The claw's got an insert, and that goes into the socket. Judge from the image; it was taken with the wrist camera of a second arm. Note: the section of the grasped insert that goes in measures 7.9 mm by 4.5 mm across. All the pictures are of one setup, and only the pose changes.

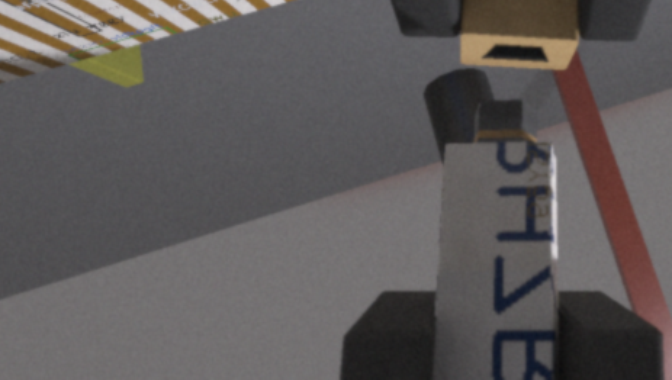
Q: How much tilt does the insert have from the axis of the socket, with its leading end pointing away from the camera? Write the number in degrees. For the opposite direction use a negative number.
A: 2
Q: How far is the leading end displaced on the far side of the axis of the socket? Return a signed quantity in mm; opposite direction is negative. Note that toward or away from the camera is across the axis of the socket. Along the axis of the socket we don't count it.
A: -1.6
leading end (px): (503, 105)

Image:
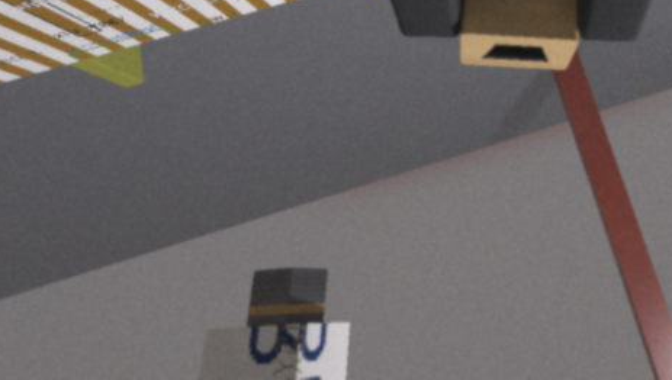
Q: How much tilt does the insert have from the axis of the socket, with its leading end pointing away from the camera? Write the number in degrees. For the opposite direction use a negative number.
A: 3
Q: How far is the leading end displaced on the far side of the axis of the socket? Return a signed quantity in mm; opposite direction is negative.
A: 5.6
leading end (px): (286, 269)

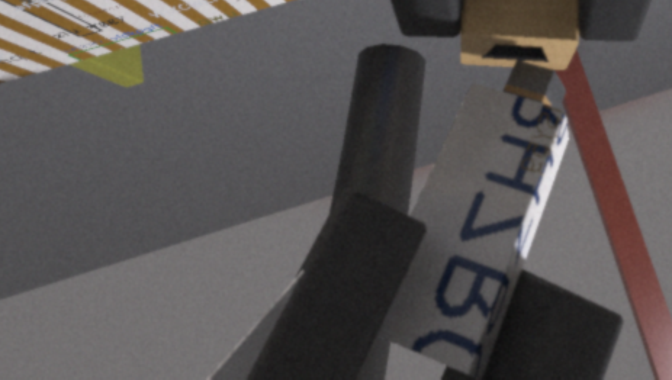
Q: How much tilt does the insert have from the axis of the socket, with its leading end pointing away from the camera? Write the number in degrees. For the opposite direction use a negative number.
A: 7
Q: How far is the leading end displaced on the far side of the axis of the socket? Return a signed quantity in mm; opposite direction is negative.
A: 0.4
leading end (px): (537, 73)

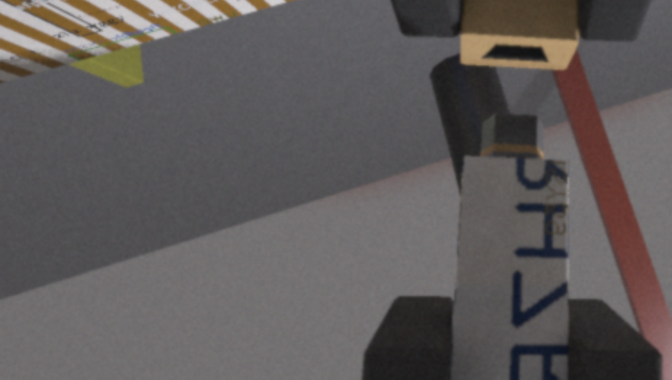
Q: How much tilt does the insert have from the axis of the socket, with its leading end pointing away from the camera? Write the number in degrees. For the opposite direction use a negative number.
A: 0
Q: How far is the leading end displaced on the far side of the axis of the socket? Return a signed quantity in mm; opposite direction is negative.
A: 0.0
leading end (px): (514, 118)

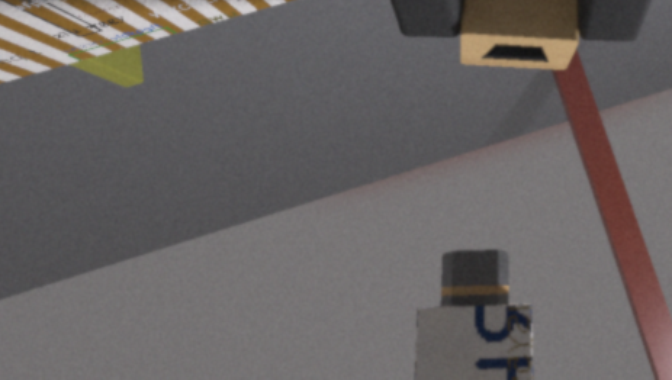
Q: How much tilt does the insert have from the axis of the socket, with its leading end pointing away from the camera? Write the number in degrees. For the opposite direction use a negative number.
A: 0
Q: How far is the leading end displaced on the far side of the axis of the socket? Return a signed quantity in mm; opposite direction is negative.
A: 1.0
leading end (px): (475, 251)

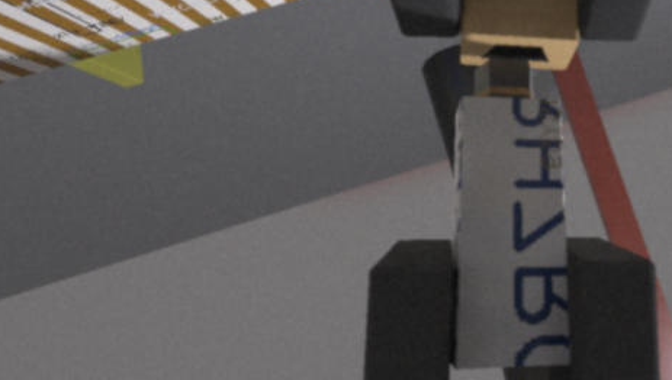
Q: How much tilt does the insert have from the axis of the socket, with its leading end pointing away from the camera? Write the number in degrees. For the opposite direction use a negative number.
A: 0
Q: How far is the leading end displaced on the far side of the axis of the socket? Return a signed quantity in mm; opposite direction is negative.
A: 0.9
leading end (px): (506, 65)
